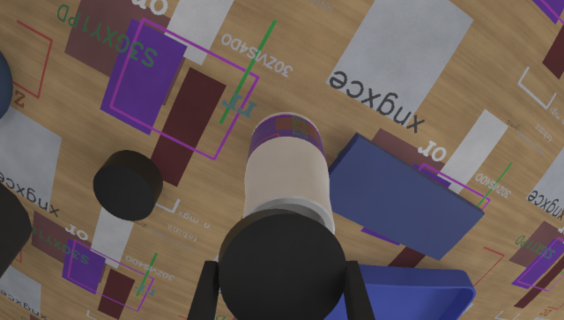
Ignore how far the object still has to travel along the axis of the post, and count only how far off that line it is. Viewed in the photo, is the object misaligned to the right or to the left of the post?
Left
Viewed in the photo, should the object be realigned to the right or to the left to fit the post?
Right
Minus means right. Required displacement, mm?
-5.3 mm
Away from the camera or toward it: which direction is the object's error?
Away from the camera.
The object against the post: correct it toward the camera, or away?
toward the camera
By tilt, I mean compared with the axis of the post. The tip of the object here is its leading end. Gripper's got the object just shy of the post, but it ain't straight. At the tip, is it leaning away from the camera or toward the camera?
Away
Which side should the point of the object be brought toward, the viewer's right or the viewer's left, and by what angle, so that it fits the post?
The viewer's right, 11°
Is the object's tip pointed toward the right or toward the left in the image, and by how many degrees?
Toward the left, 11°
